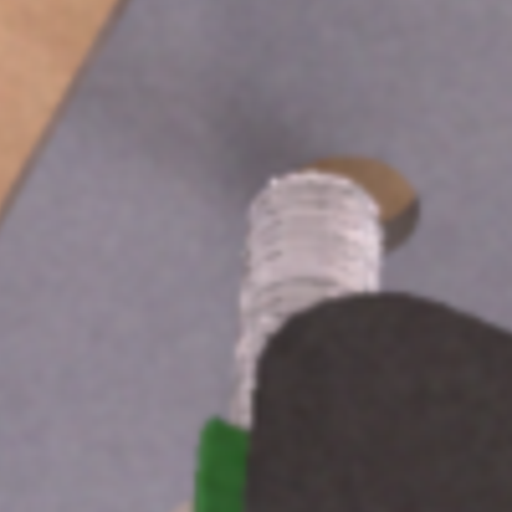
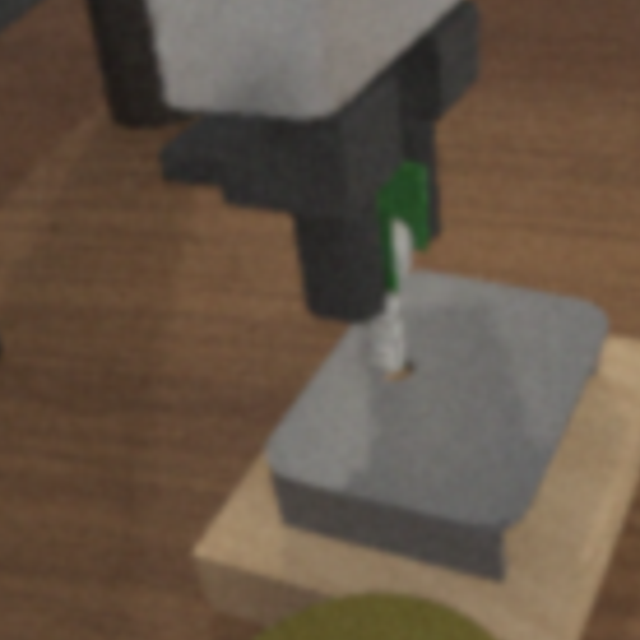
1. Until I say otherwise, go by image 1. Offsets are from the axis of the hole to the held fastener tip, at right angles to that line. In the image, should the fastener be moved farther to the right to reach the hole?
Yes
